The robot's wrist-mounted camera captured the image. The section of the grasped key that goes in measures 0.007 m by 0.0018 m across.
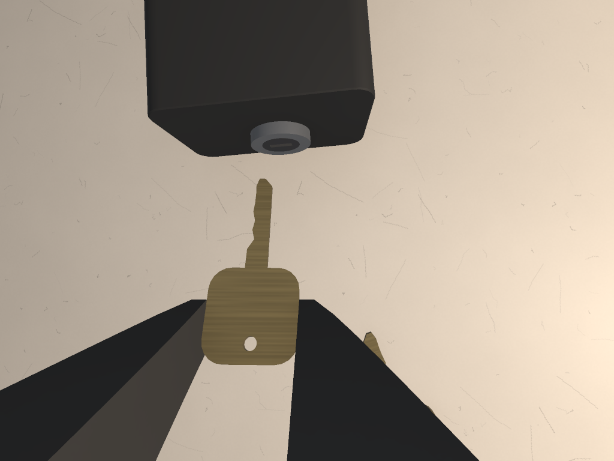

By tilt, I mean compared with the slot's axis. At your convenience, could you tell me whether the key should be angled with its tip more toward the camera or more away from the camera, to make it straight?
Toward
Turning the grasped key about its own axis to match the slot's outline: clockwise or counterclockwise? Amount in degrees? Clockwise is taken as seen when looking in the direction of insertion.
5 degrees counterclockwise
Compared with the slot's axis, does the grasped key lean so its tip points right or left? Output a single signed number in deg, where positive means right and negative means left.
+6
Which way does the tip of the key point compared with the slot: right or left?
Right
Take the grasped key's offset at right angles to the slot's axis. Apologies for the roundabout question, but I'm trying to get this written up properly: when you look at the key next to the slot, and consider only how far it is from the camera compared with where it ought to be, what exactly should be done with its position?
Move it closer to the camera
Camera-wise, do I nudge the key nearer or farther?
nearer
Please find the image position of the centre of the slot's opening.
(281, 145)
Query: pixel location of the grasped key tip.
(263, 180)
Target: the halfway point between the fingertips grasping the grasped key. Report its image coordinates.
(254, 320)
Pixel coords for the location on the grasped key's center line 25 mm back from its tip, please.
(258, 246)
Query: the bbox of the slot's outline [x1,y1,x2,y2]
[269, 143, 292, 147]
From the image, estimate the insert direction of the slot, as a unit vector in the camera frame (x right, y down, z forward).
[-0.07, -1.00, 0.07]
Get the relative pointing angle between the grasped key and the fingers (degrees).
55
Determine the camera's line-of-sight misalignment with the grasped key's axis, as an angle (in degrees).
58
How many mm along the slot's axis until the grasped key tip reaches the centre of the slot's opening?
11.0 mm
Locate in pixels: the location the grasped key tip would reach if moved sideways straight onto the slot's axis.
(283, 176)
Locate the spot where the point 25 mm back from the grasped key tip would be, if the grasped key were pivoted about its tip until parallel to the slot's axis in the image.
(267, 250)
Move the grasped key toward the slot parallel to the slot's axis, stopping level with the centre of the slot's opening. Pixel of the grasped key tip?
(261, 150)
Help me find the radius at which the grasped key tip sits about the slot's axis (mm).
8.3
